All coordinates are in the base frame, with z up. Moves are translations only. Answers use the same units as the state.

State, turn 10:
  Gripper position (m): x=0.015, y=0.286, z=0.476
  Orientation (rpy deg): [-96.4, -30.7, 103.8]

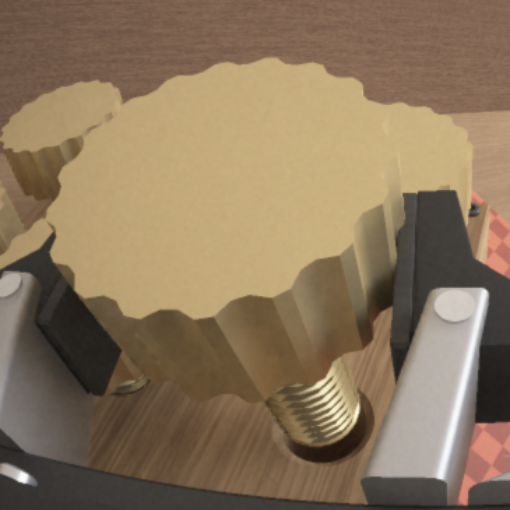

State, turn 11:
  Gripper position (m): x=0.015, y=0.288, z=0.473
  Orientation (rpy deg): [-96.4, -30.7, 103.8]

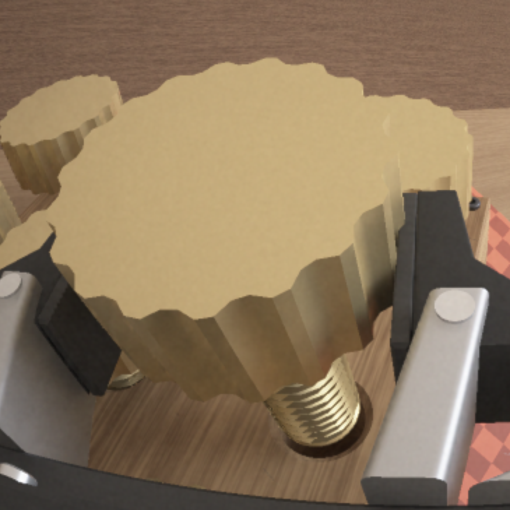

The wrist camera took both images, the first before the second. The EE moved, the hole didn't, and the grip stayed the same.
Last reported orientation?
[-96.4, -30.7, 103.8]
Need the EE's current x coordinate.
0.015
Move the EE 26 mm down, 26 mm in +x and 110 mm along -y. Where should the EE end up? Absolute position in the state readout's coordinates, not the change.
x=0.041, y=0.178, z=0.447
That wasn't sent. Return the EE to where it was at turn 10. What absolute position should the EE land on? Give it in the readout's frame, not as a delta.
x=0.015, y=0.286, z=0.476
